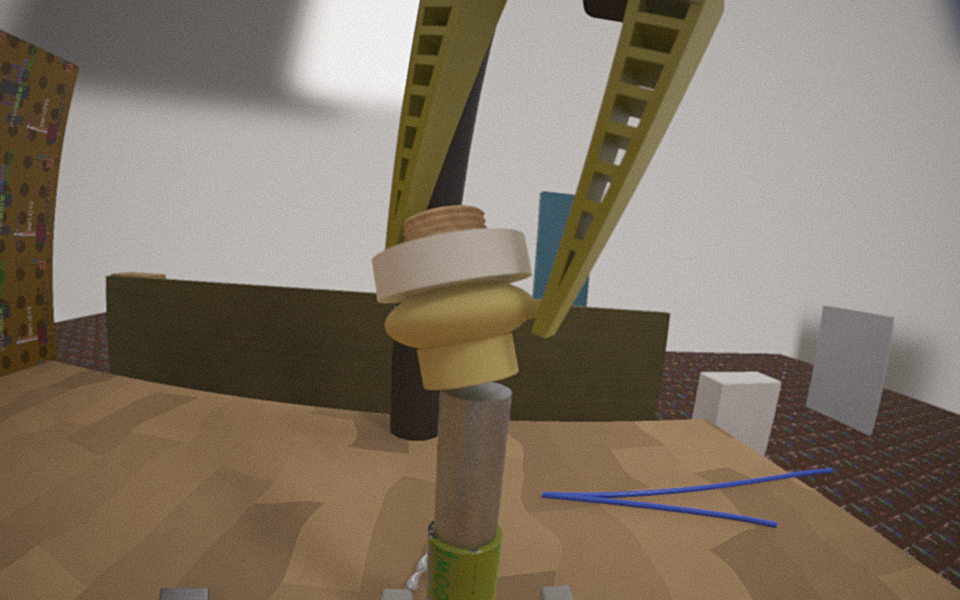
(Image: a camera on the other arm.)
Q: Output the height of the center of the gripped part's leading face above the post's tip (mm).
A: 4.6 mm

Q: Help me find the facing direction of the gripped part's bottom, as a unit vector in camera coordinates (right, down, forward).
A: [0.17, 0.98, -0.05]

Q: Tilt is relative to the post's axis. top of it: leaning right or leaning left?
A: left

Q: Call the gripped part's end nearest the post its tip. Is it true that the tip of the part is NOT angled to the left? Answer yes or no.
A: yes

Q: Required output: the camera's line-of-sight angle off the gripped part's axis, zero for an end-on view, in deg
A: 83°

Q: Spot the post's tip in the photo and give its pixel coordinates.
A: [476, 389]

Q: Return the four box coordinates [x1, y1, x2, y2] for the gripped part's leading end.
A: [424, 369, 518, 390]

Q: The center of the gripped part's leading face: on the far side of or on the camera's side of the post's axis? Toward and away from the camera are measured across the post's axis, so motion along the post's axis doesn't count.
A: Camera's side

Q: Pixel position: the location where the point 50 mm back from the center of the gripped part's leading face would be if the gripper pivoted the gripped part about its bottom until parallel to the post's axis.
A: [482, 227]

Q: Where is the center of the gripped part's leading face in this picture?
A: [471, 379]

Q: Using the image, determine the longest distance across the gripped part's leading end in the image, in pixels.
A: 96 px

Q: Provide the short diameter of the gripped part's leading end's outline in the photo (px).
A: 12 px

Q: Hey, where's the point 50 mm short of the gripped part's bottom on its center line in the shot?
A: [445, 233]

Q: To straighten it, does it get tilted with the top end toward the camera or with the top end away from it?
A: Top toward

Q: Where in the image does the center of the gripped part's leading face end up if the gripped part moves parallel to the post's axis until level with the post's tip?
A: [470, 392]

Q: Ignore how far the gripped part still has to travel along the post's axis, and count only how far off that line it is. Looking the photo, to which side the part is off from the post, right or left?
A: Left

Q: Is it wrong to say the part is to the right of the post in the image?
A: Yes
